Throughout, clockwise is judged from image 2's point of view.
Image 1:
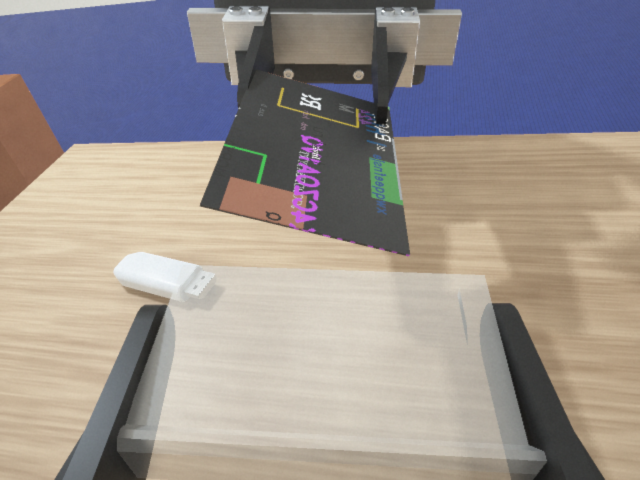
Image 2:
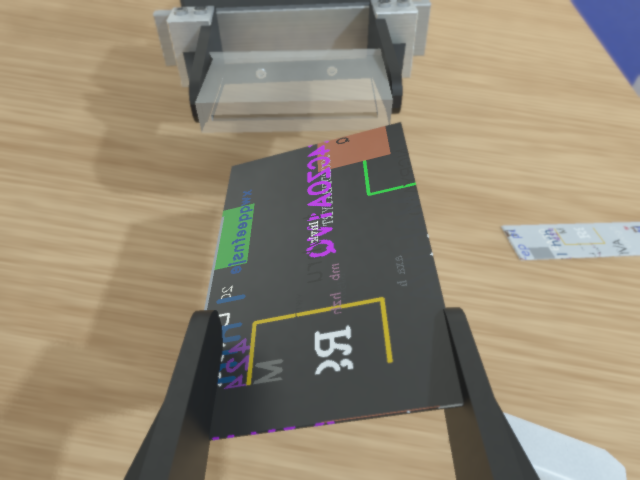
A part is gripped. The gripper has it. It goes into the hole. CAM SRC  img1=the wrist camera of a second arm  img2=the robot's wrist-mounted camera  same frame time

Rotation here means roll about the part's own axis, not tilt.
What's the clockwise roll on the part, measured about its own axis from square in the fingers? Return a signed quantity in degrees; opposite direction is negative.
-16

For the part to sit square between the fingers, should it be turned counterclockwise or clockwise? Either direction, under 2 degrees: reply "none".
Clockwise
